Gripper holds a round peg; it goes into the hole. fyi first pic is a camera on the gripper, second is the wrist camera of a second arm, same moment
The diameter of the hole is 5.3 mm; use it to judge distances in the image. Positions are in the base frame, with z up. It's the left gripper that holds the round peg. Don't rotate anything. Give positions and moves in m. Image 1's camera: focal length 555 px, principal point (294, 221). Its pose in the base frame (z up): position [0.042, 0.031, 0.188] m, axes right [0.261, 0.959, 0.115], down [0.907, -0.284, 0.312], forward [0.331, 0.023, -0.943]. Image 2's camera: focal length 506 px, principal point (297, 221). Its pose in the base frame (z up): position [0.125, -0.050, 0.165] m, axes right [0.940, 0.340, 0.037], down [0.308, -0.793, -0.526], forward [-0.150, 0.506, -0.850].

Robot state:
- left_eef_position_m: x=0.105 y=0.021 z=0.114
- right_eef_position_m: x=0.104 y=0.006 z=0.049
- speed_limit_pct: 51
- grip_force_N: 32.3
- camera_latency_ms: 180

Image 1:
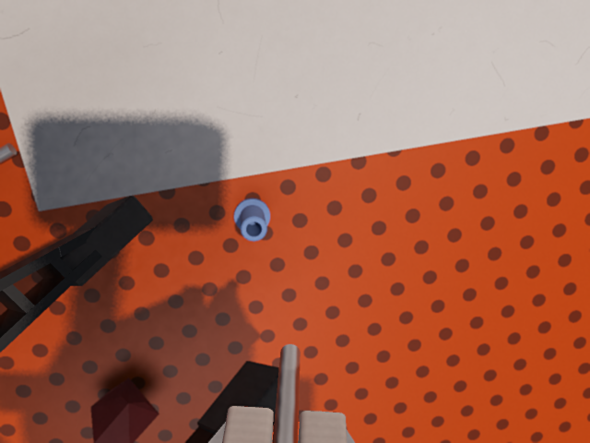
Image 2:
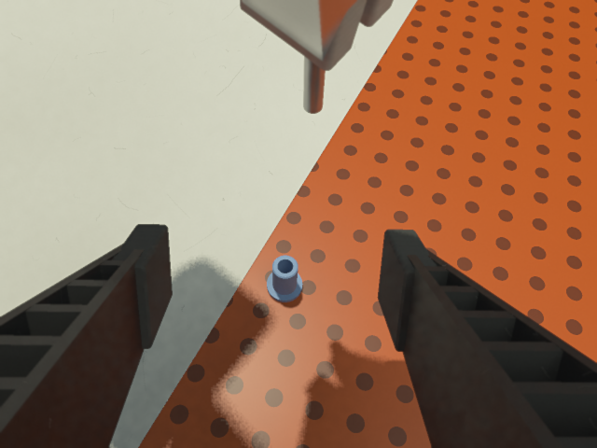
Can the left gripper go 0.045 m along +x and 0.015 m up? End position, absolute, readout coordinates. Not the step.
x=0.150 y=0.021 z=0.129

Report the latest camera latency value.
180 ms
